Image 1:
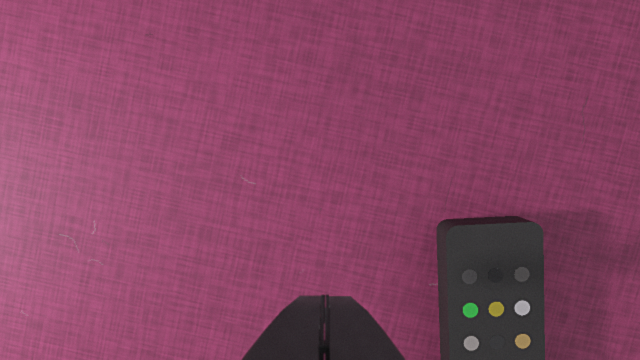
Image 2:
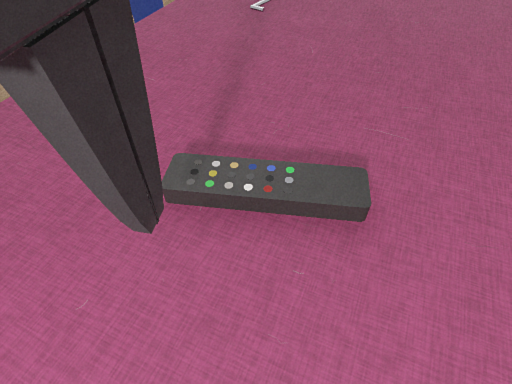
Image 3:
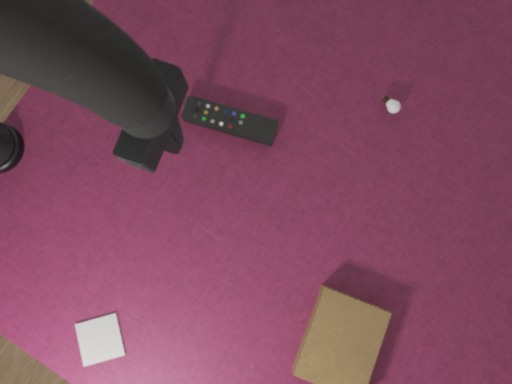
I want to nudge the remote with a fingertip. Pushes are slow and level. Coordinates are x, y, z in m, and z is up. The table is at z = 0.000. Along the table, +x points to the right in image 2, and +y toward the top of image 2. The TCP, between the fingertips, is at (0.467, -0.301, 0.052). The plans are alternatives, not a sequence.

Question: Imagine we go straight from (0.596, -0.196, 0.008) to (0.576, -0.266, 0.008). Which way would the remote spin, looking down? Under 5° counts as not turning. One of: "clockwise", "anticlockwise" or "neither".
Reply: clockwise

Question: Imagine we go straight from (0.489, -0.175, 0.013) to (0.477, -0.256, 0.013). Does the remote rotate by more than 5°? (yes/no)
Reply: yes

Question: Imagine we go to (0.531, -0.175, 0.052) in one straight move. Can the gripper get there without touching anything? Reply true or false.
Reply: true

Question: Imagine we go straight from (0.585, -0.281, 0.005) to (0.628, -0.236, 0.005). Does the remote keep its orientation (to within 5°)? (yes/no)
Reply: no

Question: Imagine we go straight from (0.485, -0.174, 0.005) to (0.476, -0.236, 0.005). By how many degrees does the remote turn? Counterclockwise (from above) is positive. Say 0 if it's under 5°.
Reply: 26

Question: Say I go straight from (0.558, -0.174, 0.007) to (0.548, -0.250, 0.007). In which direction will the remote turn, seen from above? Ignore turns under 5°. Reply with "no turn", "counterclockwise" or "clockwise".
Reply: clockwise

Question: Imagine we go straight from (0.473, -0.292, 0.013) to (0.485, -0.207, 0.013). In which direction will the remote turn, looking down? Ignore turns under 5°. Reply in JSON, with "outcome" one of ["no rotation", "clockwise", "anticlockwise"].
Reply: {"outcome": "clockwise"}

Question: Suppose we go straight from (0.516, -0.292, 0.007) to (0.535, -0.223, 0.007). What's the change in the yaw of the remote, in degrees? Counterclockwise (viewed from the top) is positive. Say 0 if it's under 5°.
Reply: -11

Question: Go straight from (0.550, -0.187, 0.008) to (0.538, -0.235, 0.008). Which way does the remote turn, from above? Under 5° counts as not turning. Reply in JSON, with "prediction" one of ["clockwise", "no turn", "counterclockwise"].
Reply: {"prediction": "no turn"}

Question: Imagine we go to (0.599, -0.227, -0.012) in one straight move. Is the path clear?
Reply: No

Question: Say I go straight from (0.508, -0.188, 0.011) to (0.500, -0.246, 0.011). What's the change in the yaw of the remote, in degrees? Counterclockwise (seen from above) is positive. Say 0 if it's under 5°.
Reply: 32

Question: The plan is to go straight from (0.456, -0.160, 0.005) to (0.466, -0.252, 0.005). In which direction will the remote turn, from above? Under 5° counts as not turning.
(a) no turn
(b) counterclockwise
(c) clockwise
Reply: b

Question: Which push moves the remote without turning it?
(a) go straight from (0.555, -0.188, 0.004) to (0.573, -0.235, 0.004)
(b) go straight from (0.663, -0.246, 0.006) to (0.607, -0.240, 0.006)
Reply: (b)
